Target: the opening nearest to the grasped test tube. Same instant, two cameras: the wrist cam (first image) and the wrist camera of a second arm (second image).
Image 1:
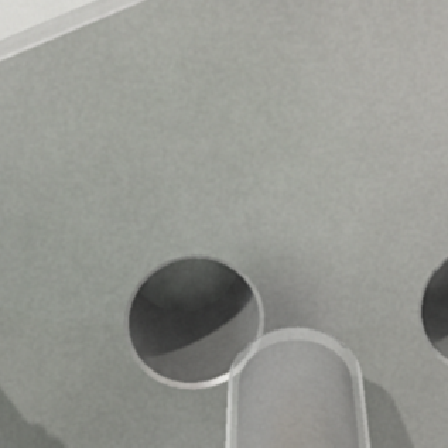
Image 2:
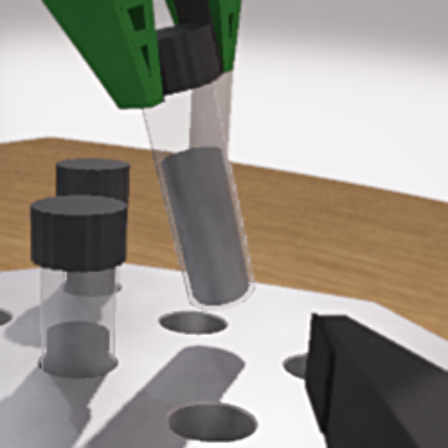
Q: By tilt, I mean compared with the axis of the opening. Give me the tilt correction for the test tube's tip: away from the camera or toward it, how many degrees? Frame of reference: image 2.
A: Toward the camera, 8°
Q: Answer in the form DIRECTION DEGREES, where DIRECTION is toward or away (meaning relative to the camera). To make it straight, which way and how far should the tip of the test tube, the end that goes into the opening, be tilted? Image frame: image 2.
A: toward 8
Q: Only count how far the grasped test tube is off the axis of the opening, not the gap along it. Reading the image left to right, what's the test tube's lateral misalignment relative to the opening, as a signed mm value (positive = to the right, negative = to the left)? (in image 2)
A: +7.2 mm
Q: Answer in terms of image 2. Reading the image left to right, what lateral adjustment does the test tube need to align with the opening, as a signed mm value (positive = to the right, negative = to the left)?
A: -7.2 mm
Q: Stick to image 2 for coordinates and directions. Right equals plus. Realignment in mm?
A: -7.2 mm
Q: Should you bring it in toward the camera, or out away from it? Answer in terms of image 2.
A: Out away from it
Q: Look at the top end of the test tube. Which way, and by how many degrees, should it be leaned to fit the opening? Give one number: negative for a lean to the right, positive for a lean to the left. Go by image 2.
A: -15°
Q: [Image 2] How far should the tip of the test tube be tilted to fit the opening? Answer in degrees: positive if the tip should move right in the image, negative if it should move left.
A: -15°
